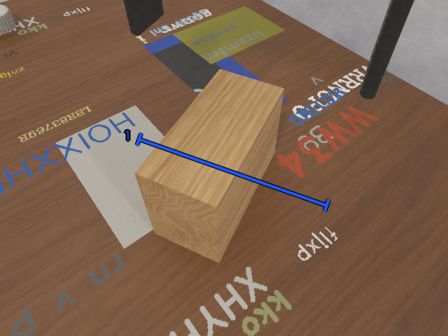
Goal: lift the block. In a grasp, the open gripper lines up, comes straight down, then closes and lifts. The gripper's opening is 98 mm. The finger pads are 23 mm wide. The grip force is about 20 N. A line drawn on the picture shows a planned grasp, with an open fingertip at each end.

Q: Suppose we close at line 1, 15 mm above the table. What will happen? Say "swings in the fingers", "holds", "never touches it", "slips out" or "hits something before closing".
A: holds
